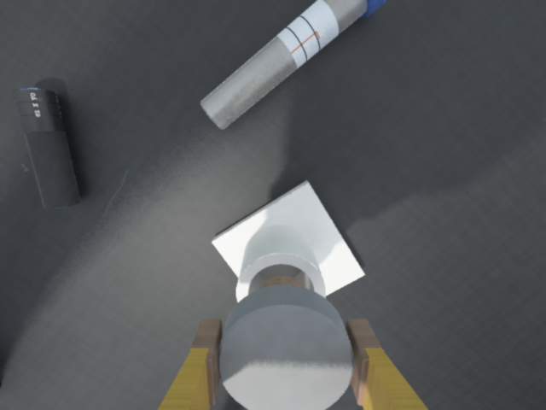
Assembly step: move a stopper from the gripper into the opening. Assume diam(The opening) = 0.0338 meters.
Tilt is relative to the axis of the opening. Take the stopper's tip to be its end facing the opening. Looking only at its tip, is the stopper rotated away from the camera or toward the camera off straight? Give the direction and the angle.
Away from the camera, 2°
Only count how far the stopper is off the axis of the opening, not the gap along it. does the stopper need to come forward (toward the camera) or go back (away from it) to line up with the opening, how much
back, 2 mm
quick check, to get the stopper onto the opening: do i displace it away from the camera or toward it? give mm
away from the camera, 2 mm
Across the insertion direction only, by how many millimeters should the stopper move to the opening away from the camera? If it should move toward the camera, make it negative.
+2 mm
